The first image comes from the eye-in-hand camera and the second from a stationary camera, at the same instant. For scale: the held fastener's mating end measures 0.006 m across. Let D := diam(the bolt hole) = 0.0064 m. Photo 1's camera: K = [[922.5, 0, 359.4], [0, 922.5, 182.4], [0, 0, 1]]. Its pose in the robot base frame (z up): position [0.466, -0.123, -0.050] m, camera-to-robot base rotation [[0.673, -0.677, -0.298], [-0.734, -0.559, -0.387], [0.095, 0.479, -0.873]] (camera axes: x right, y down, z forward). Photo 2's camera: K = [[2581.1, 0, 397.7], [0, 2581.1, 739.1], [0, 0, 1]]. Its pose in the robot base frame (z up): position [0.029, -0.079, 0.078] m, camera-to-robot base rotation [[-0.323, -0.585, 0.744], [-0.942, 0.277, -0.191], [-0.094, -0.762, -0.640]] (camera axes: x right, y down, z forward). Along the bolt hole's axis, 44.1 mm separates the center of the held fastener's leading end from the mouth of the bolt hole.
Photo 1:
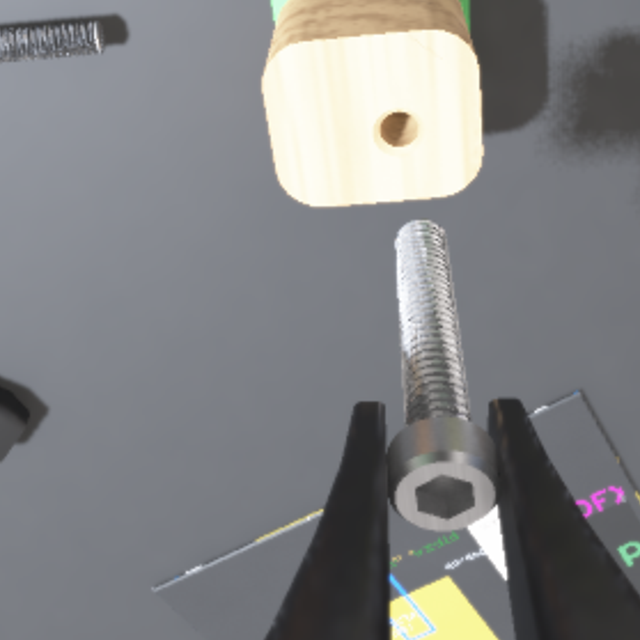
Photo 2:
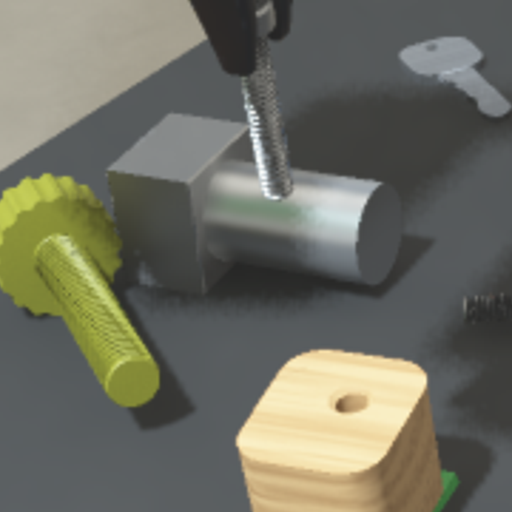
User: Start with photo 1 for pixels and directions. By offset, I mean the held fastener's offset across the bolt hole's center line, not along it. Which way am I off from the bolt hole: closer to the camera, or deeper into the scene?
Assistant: Closer to the camera.
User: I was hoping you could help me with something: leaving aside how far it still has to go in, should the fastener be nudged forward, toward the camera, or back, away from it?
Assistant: back
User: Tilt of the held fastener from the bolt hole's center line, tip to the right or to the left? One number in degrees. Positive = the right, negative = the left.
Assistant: 0.1
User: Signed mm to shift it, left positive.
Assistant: 1.6 mm
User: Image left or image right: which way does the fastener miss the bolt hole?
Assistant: Image right
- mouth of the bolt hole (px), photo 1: (399, 132)
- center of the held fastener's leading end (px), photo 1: (420, 239)
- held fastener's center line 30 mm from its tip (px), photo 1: (438, 428)
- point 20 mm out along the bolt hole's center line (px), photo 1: (404, 194)
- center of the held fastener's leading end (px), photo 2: (278, 191)
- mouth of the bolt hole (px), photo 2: (351, 399)
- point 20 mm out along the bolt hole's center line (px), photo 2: (335, 312)
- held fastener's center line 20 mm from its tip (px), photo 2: (260, 93)
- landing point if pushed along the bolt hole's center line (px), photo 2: (316, 388)
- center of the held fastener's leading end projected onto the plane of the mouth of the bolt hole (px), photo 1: (405, 87)
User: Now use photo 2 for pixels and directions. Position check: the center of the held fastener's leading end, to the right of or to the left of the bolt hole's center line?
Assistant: left
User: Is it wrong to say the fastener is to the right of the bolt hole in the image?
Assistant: Yes
